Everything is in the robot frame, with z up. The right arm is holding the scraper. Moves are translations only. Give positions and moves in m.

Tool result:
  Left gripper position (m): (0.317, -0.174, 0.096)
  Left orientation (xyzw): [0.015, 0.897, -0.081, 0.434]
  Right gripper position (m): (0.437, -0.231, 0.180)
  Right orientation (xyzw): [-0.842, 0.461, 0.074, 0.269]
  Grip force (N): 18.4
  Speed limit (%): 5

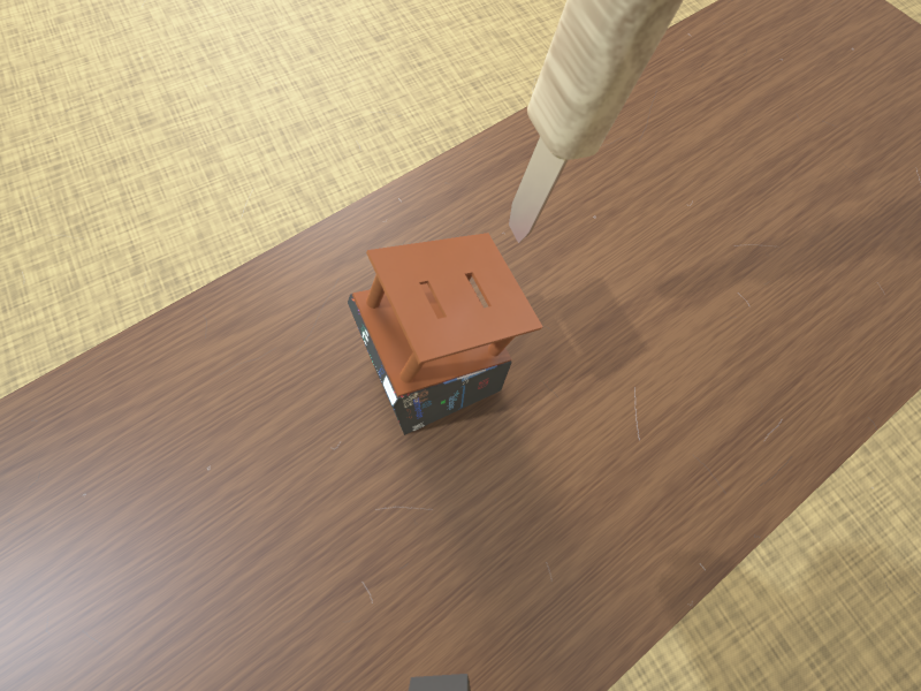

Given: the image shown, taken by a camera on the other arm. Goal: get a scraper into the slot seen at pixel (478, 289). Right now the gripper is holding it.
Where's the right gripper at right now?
(0.437, -0.231, 0.180)
